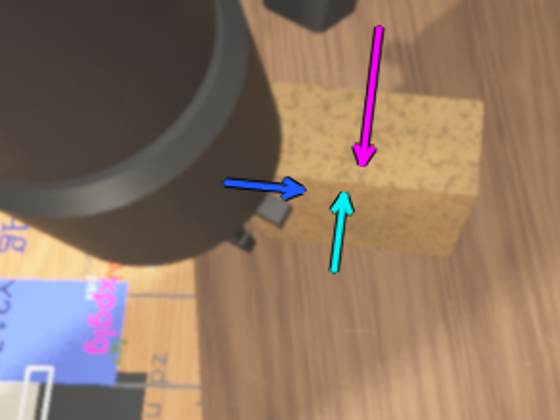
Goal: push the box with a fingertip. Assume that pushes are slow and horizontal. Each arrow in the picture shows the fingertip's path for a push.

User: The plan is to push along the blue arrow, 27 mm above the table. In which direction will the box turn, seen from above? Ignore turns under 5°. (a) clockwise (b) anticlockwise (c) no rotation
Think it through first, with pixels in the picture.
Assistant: The push goes from (226, 182) to (300, 190).
In the picture, it goes mostly right.
The center of mass is at (358, 180). Projected to the push's height, it's at (360, 196).
The push's line passes through the center of mass.
Pushing right, through the center of mass, slides it with almost no turn.
Answer: c
